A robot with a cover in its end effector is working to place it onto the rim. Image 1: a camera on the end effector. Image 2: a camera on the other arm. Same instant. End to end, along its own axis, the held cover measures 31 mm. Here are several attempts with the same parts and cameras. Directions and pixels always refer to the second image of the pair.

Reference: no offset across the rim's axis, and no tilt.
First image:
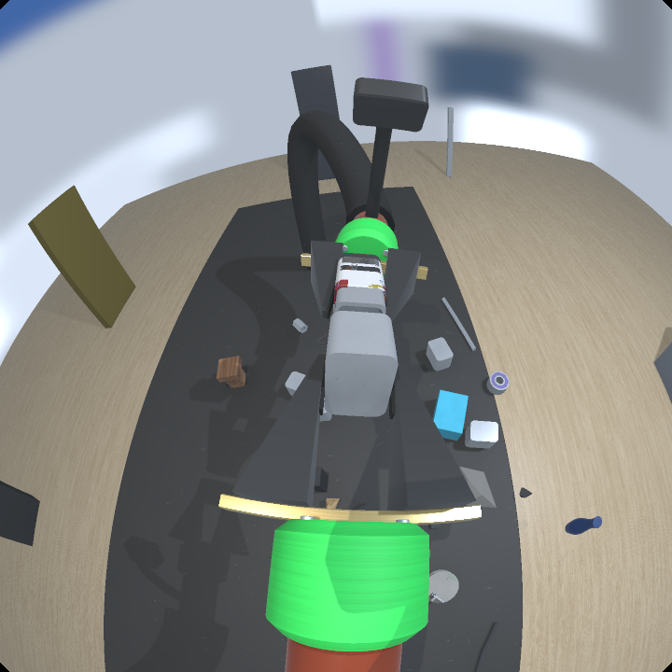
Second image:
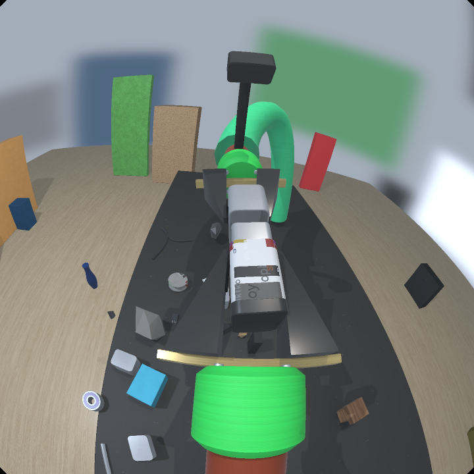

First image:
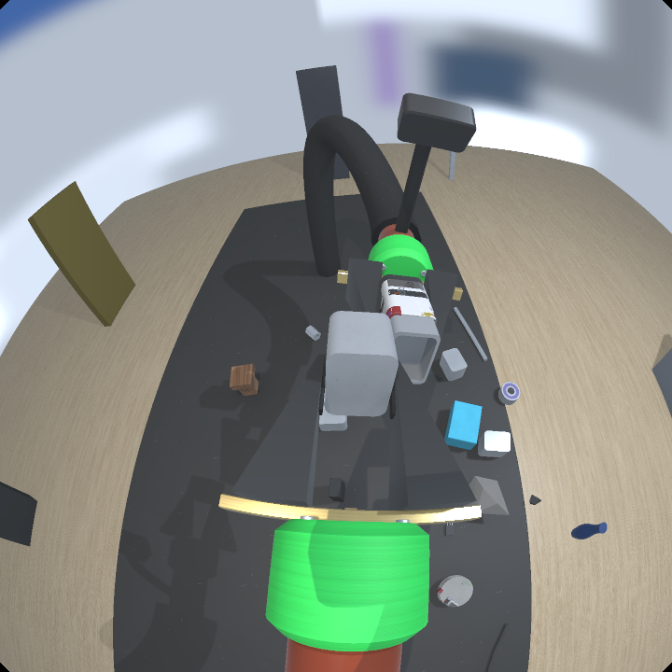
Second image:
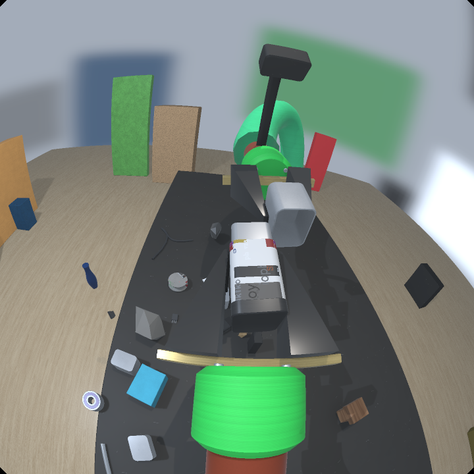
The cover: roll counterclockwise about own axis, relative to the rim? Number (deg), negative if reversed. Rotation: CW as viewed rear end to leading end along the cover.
1
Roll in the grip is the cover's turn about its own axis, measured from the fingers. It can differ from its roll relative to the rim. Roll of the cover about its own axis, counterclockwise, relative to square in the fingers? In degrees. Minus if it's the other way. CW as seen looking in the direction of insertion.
0

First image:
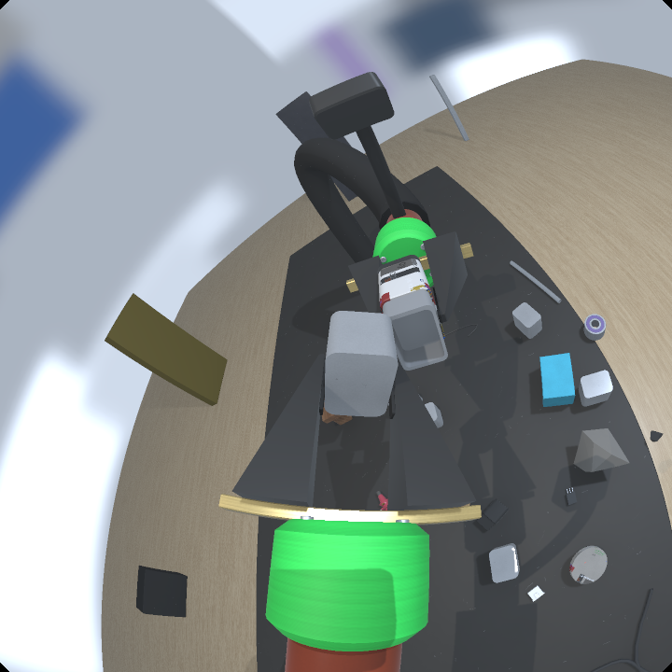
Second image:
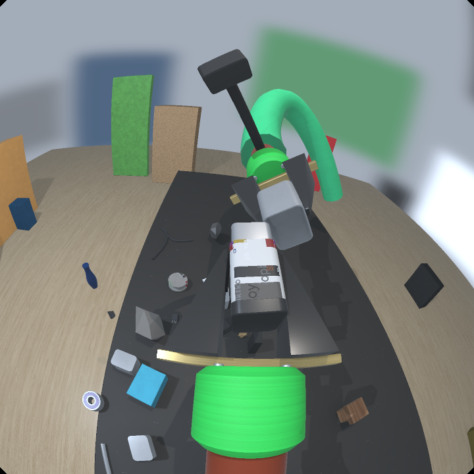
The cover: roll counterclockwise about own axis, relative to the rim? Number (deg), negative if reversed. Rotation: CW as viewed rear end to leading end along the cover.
-28
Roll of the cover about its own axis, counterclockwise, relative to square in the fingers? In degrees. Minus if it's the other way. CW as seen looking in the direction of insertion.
0

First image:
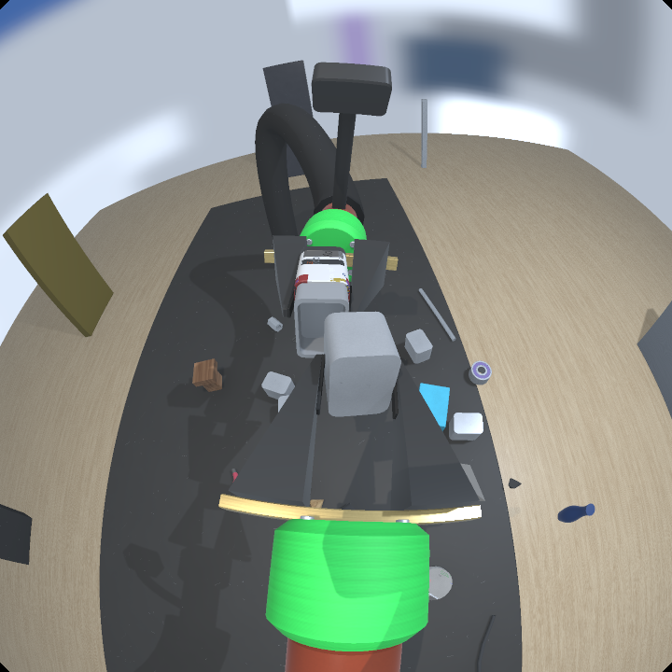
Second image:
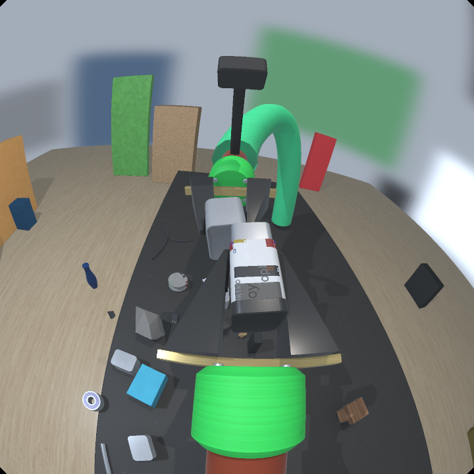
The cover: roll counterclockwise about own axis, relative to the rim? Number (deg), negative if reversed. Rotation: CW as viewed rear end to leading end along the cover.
0
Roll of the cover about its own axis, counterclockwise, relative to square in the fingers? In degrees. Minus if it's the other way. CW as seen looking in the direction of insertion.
0

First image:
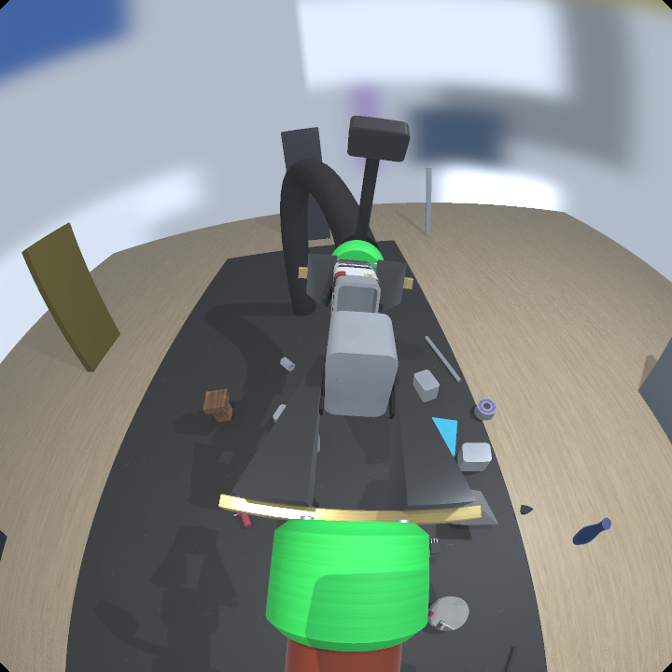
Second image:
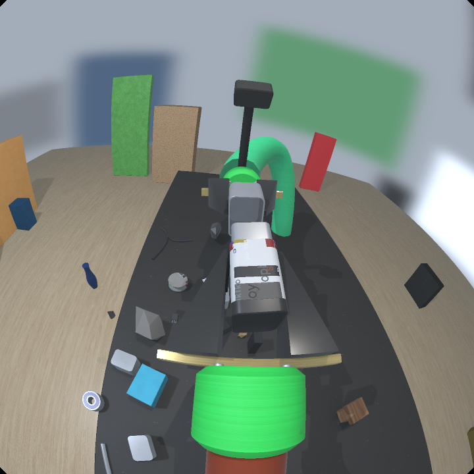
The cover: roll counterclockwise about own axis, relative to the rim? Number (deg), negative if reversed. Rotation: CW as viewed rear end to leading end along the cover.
1
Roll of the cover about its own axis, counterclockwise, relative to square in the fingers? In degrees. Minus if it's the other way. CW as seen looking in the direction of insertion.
0
